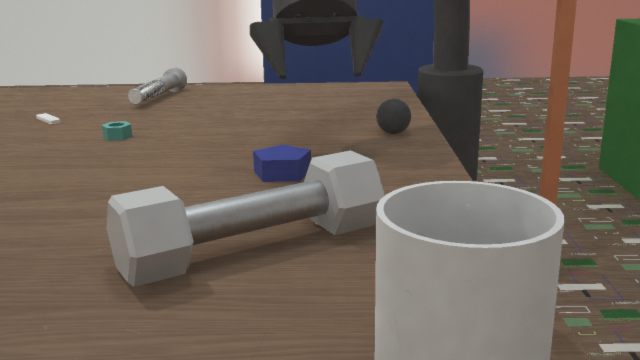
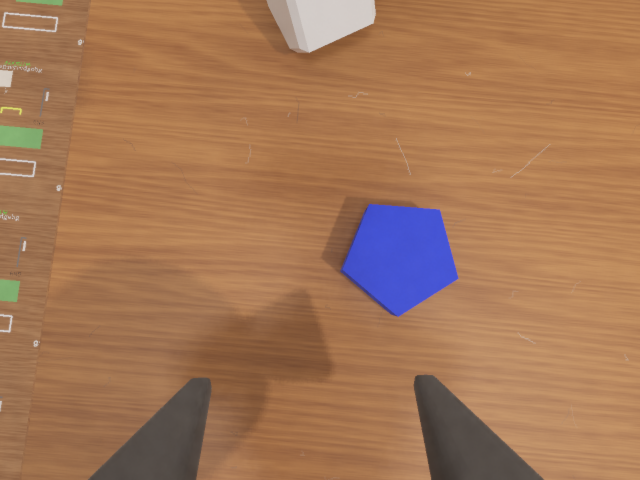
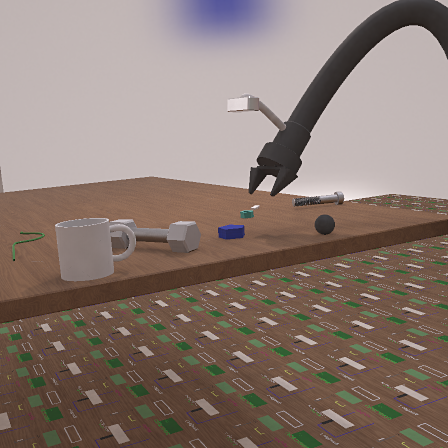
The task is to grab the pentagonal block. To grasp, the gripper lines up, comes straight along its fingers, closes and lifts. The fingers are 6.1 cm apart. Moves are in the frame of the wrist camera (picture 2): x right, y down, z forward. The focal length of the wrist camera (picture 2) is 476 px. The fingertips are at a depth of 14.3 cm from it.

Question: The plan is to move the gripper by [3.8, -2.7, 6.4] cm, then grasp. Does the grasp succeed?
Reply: Yes.

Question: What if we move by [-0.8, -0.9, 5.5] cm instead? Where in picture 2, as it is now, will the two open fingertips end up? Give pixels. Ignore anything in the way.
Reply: [222, 321] and [369, 319]

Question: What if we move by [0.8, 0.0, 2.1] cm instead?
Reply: [247, 365] and [423, 363]

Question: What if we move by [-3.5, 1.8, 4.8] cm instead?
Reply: [150, 391] and [302, 389]

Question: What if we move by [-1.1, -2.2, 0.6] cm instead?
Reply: [180, 308] and [376, 306]

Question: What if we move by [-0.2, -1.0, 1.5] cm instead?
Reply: [216, 340] and [400, 338]
